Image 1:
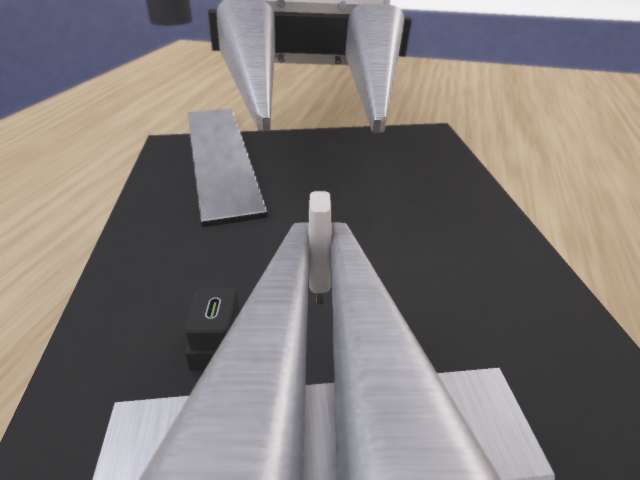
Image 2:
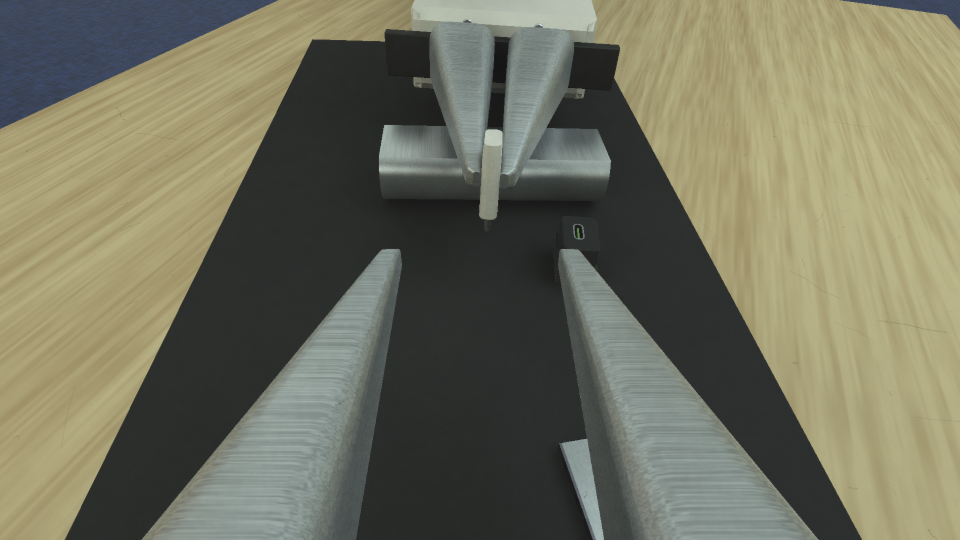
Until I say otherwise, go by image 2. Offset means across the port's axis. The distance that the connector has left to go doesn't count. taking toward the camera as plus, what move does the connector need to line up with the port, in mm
-6.4 mm

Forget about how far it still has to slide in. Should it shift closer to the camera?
No

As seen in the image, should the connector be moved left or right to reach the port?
Right

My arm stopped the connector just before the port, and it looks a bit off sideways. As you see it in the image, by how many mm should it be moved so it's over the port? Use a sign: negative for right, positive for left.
-35.1 mm

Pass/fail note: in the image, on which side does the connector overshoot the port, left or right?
Left
